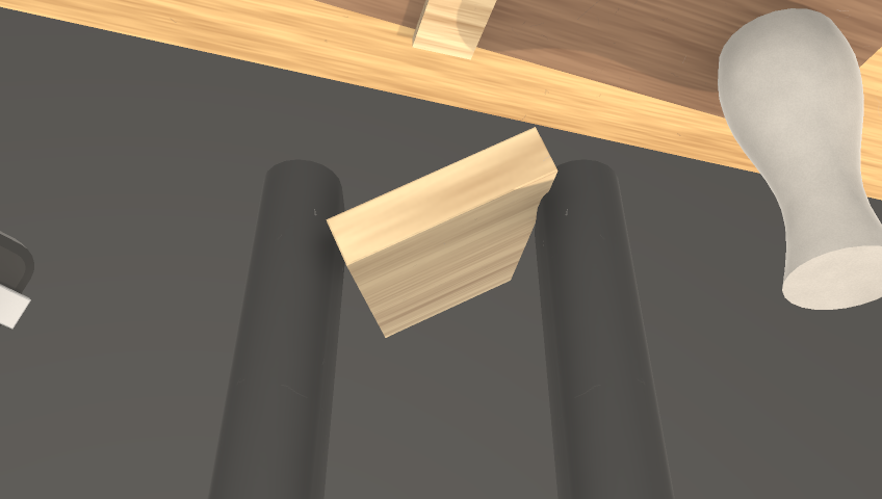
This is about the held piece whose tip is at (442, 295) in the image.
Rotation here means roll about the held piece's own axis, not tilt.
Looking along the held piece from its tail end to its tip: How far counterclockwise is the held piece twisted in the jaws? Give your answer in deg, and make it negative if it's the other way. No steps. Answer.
25
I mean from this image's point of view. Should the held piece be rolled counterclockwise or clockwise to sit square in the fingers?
clockwise
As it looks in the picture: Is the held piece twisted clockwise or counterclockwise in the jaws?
counterclockwise
